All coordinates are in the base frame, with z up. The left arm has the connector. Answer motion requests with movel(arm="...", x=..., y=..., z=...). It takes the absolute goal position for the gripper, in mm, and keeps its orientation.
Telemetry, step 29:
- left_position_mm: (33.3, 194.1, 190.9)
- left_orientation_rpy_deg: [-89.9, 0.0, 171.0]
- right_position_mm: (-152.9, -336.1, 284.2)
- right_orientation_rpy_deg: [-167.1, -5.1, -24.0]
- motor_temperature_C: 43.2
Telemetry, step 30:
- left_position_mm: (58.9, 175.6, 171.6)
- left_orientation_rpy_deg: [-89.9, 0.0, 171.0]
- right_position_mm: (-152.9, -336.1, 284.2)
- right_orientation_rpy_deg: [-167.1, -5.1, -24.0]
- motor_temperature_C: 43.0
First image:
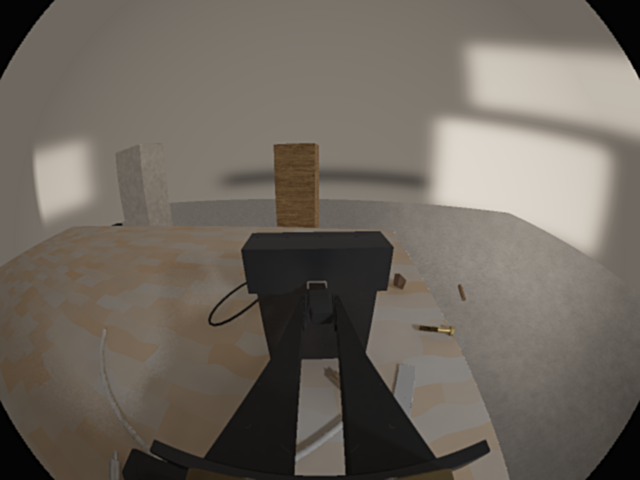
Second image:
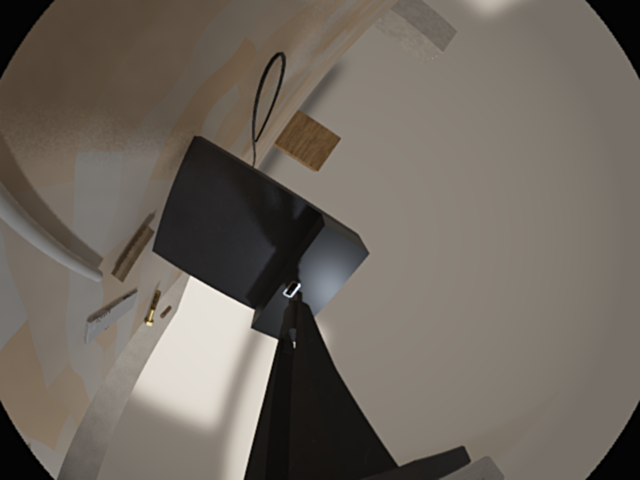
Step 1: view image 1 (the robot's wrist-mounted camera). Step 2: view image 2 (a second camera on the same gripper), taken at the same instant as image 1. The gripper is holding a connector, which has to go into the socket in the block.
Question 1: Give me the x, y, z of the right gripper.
(-152.9, -336.1, 284.2)
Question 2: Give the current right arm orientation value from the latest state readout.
[-167.1, -5.1, -24.0]
